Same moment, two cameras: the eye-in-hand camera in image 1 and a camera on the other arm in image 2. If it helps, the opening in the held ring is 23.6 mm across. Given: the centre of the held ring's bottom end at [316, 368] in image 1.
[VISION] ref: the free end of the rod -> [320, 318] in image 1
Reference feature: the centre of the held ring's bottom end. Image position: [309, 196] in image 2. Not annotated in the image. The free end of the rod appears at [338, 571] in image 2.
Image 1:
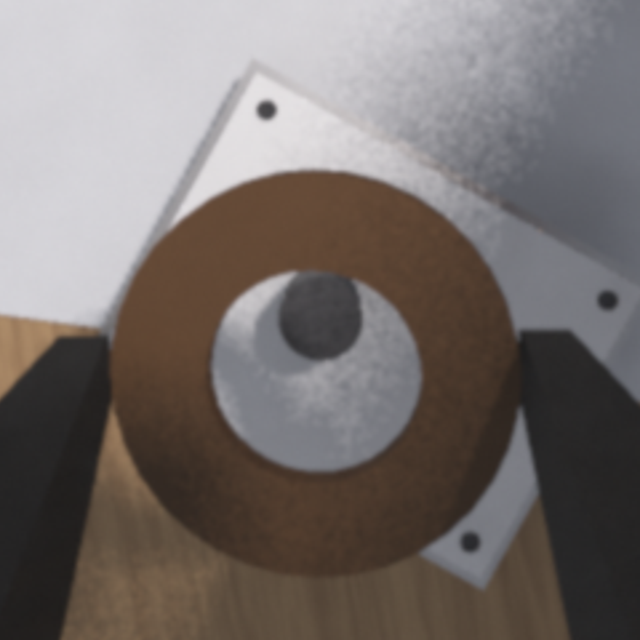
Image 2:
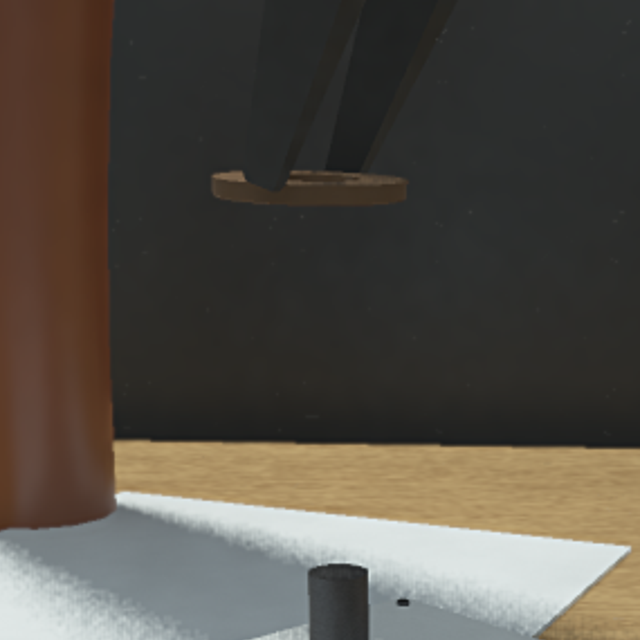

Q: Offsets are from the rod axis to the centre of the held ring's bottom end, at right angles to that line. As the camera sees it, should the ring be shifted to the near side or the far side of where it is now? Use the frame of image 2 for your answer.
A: the near side
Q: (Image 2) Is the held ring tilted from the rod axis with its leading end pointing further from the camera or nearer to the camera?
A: further
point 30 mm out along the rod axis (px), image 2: [336, 453]
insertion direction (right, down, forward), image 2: [0.02, 0.97, 0.25]
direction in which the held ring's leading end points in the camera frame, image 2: [-0.02, 0.94, 0.35]
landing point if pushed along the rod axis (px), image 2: [317, 569]
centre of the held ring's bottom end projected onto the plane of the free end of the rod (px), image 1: [320, 287]
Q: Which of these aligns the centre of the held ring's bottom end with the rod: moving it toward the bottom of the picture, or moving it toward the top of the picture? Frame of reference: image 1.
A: down
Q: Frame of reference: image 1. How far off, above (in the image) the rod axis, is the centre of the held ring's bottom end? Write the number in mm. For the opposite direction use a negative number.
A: 5.6
